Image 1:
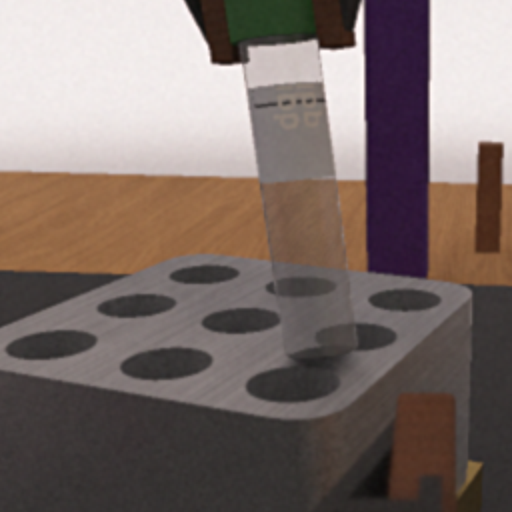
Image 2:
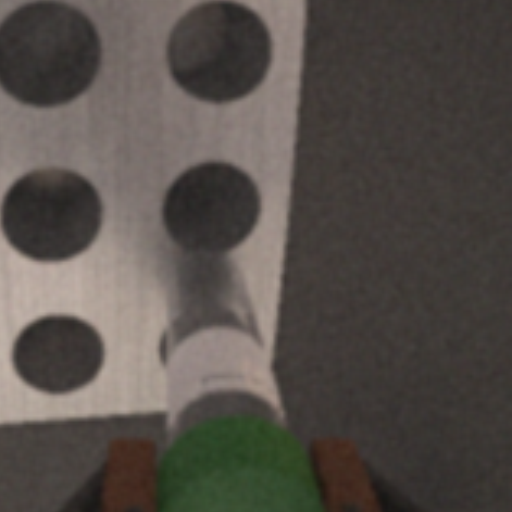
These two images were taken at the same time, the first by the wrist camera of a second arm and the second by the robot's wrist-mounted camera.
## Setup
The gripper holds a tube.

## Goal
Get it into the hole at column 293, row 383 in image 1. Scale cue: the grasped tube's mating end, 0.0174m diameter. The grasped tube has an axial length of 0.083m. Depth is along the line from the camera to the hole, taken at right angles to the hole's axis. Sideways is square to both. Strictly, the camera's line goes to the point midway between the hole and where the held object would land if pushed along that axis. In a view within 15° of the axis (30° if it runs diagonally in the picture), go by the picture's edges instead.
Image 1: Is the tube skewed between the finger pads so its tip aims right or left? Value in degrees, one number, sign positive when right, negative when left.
0
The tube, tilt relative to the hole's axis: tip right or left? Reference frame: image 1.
Right
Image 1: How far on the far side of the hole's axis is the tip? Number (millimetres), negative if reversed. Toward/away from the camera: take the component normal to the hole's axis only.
14.5
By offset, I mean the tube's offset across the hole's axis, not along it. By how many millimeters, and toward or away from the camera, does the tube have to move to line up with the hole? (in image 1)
14.5 mm toward the camera.
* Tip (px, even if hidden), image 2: (205, 286)
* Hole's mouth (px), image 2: (204, 345)
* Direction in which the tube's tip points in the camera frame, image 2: [0.00, -0.51, 0.86]
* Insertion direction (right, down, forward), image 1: [-0.02, 0.93, 0.36]
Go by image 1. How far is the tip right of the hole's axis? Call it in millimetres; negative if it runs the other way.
6.8
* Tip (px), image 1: (321, 352)
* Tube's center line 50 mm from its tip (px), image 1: (292, 139)
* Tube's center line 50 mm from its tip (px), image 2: (222, 401)
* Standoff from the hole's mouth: 1.6 mm
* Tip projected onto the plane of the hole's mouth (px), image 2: (204, 283)
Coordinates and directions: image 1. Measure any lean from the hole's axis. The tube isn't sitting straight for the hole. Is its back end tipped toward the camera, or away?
Away
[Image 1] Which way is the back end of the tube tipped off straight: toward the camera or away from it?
The back end is tipped away from the camera.
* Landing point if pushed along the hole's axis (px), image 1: (322, 359)
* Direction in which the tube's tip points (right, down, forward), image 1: [0.10, 0.97, 0.23]
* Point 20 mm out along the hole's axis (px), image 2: (223, 395)
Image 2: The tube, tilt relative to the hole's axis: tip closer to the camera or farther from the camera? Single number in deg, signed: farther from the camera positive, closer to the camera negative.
8
